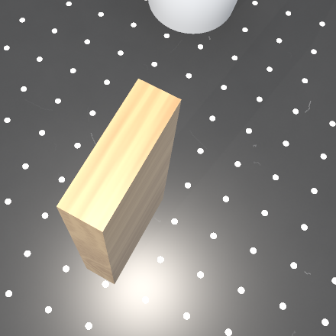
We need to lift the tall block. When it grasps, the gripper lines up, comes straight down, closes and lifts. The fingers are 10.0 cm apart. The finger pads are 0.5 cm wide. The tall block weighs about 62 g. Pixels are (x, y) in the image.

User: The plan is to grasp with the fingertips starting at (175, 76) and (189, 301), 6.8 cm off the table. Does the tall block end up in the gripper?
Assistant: No
